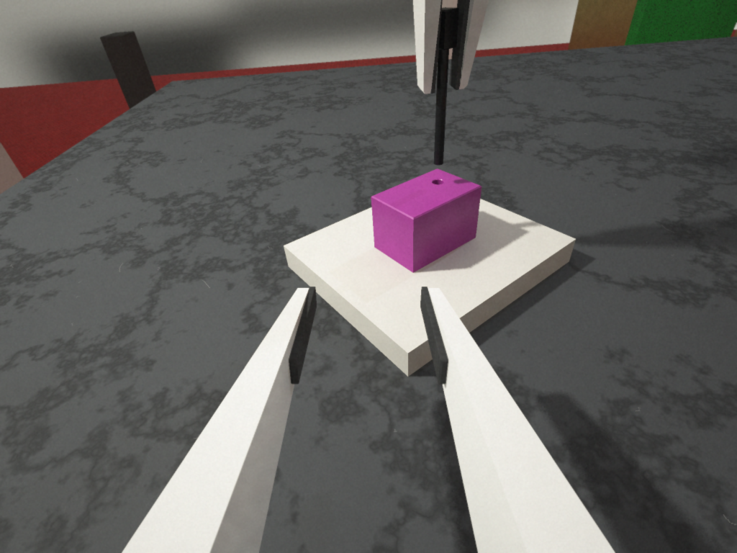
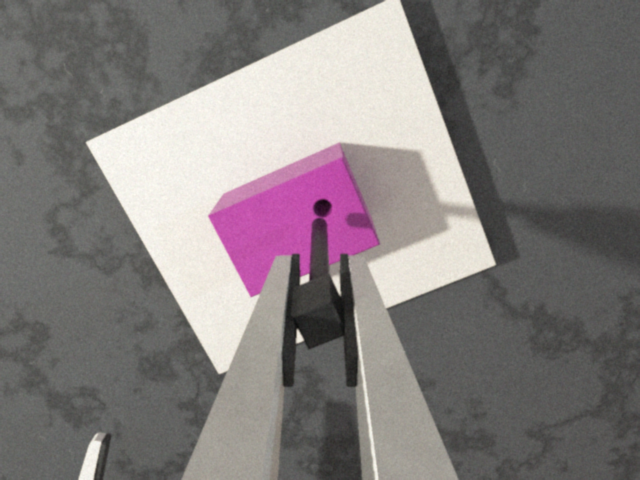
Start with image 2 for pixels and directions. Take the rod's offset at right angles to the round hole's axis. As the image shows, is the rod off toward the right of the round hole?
No

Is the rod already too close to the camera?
No

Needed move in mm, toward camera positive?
2.0 mm
